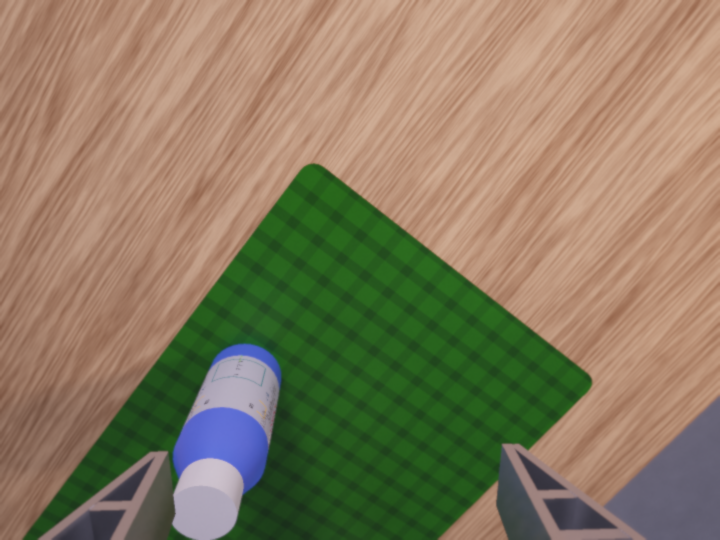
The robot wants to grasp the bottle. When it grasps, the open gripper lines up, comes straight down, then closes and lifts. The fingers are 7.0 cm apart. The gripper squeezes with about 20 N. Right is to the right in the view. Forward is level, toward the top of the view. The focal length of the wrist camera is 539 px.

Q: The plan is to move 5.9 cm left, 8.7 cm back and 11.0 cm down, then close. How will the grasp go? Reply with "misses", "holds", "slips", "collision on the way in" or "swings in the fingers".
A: holds

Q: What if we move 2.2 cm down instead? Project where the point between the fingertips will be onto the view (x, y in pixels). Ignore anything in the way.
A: (337, 419)
